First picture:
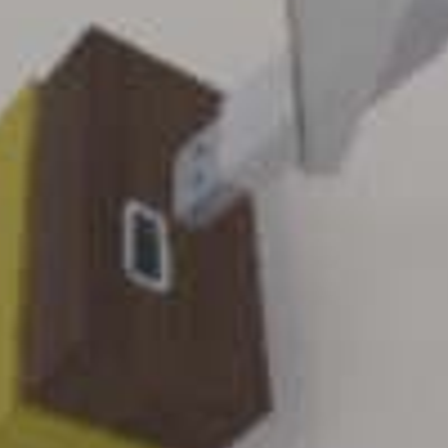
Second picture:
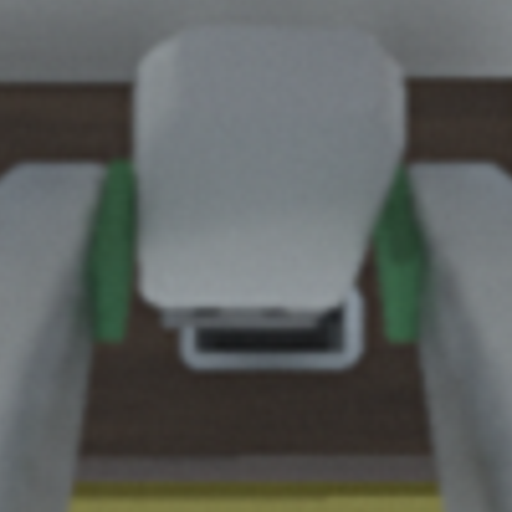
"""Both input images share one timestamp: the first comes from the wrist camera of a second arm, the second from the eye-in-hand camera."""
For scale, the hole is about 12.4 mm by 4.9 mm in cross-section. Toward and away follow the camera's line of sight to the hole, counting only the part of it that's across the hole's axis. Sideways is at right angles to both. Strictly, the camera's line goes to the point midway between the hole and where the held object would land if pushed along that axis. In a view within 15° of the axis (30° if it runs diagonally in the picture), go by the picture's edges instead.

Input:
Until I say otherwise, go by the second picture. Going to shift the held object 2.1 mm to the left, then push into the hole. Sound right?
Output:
Not yet. That move goes the wrong way. Swing the held object's rear end 5° to the left, pivoting on its tip. Move the held object 2.1 mm to the right. Then guide it straight in.
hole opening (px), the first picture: x=146, y=245
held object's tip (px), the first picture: x=186, y=193
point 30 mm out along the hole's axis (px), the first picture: x=275, y=117
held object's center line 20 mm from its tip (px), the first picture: x=278, y=116
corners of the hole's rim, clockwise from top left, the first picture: x=132, y=208, x=159, y=220, x=161, y=284, x=132, y=272
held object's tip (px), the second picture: x=238, y=299
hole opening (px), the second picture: x=270, y=324
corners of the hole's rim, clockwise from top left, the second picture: x=196, y=295, x=345, y=294, x=346, y=353, x=195, y=354
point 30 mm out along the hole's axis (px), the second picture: x=254, y=238
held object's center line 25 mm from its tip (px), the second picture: x=253, y=211
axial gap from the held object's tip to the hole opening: 10.2 mm
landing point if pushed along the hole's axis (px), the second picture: x=245, y=325
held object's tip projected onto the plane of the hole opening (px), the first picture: x=145, y=234

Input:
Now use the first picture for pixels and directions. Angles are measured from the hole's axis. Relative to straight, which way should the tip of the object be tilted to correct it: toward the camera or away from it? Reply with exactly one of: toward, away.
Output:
toward
